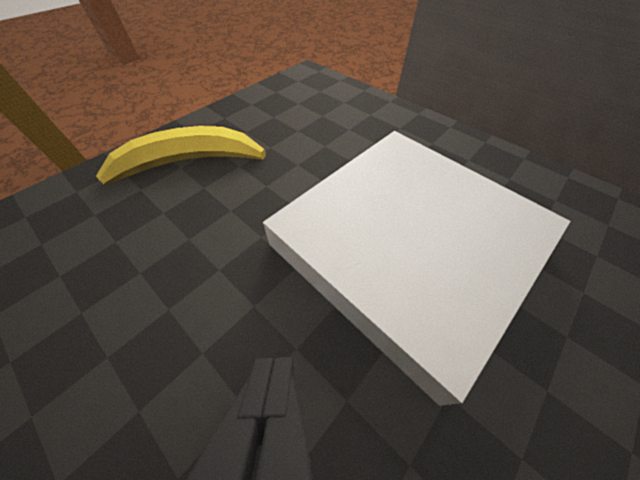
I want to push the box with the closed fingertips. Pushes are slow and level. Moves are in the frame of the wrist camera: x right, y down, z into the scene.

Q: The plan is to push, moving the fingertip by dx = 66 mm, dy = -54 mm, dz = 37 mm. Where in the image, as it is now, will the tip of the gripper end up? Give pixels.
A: [383, 262]

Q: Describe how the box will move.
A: It slides along with almost no turn.

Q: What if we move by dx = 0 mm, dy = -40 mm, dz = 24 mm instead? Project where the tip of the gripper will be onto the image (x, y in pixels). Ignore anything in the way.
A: [281, 286]

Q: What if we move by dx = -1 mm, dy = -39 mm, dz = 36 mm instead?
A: [282, 284]

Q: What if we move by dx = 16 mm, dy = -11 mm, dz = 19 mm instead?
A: [307, 336]

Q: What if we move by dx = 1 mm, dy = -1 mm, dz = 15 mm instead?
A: [280, 355]
